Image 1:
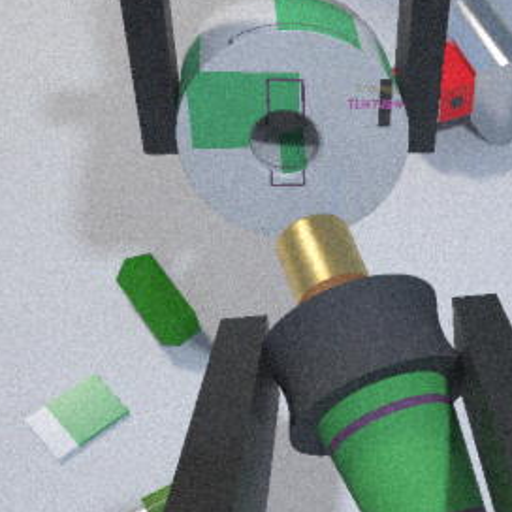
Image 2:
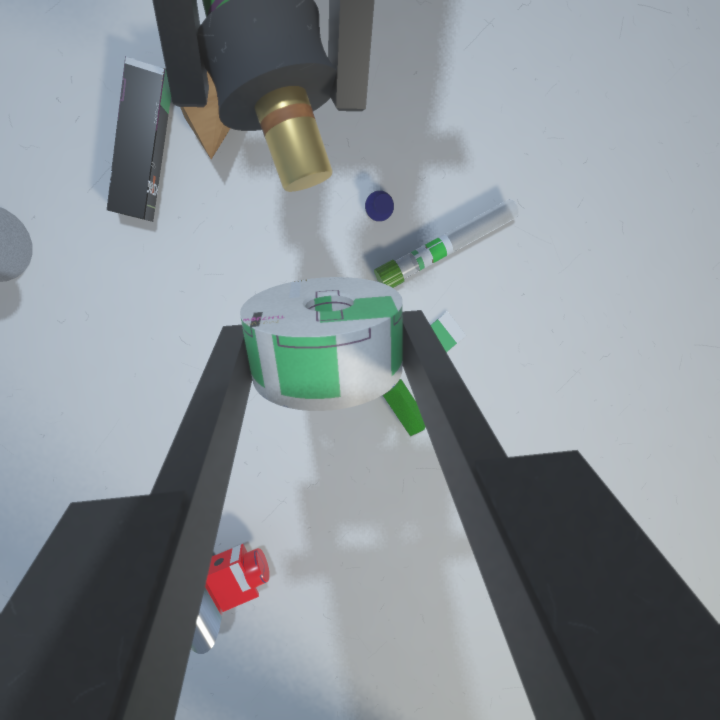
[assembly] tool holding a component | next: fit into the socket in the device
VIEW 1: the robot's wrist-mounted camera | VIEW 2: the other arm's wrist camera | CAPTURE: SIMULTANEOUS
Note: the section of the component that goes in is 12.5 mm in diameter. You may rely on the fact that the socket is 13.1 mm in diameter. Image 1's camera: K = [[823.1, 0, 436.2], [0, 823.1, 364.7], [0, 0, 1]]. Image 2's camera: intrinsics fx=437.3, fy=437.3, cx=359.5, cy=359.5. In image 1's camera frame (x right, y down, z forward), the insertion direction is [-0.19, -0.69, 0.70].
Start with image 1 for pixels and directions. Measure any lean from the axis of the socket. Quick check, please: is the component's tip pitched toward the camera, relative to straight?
Yes
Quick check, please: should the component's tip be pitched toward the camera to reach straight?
No
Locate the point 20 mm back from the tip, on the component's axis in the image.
(353, 337)
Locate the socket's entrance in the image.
(285, 144)
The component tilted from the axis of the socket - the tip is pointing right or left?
left
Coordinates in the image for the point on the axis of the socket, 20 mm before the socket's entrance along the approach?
(291, 202)
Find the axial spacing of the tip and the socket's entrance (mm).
30
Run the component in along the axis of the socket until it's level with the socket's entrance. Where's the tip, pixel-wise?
(298, 145)
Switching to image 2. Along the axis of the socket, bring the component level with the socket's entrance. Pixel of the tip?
(320, 302)
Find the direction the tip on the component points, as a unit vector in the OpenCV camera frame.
[0.32, 0.93, 0.18]
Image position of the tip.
(308, 182)
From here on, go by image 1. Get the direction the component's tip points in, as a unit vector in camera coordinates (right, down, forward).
[-0.39, -0.84, 0.38]
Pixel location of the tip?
(311, 237)
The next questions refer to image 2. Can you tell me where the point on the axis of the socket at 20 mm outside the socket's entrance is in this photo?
(323, 225)
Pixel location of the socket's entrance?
(329, 301)
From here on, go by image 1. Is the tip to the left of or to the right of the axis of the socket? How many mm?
3 mm right
